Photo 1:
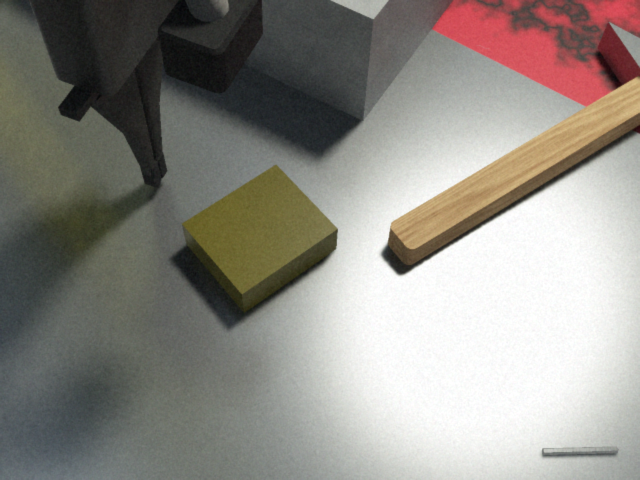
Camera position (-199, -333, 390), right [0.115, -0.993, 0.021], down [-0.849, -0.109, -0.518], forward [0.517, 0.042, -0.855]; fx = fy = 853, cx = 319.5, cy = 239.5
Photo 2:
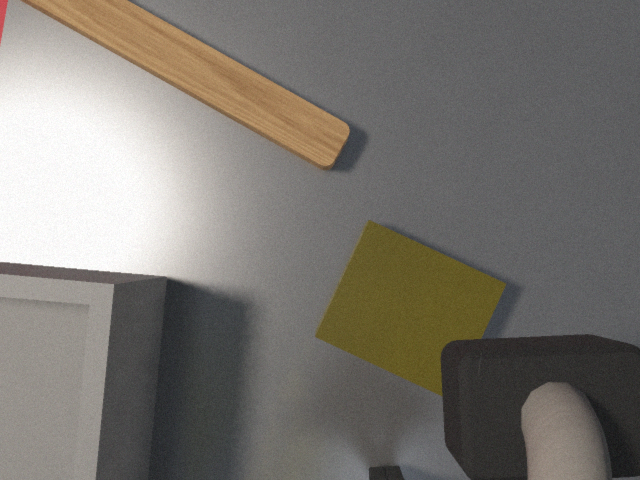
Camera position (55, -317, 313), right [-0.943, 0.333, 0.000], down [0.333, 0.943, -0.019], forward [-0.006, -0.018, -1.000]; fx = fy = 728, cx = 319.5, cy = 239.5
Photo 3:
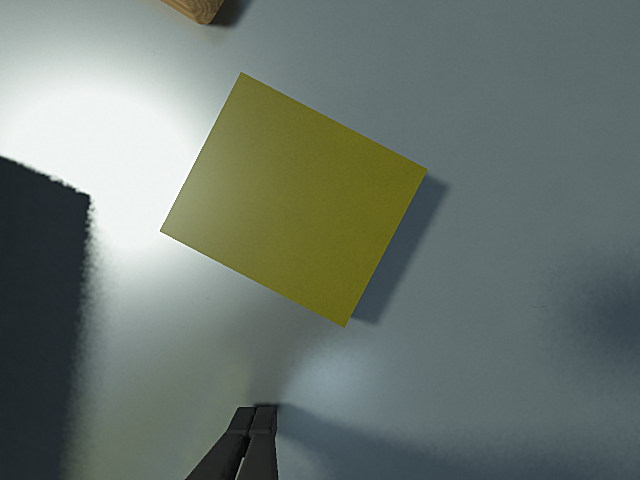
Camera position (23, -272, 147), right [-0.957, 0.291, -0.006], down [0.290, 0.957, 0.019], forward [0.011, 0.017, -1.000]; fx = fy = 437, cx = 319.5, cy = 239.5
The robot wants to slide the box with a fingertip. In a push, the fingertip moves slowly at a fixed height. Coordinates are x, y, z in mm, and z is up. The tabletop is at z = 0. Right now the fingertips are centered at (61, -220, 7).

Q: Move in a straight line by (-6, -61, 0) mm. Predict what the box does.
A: It slides, and turns clockwise by about 20° (seen from above).
